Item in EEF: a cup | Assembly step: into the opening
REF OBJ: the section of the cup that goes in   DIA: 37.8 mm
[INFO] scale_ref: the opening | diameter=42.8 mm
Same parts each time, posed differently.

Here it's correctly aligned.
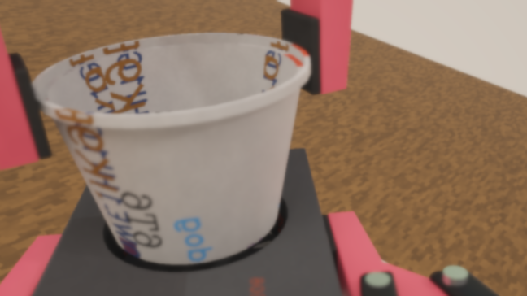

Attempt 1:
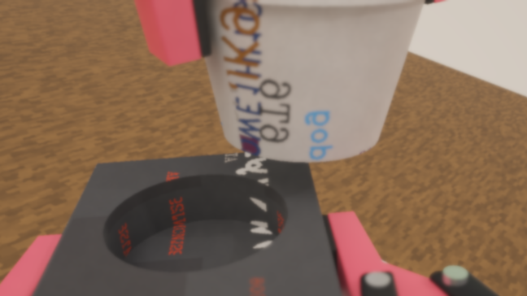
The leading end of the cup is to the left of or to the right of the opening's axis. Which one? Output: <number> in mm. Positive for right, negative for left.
27

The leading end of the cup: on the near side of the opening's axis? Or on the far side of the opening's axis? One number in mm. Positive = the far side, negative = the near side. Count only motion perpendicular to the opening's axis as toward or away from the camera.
14
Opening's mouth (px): [196, 216]
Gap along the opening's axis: 13 mm

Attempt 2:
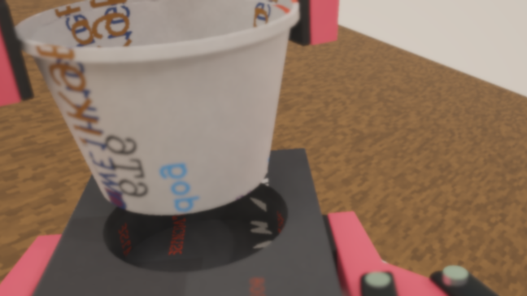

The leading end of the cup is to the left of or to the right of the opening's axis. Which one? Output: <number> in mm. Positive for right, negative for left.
-1

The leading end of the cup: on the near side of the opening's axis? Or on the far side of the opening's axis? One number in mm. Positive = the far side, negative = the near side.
4
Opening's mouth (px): [196, 216]
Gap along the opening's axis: 10 mm
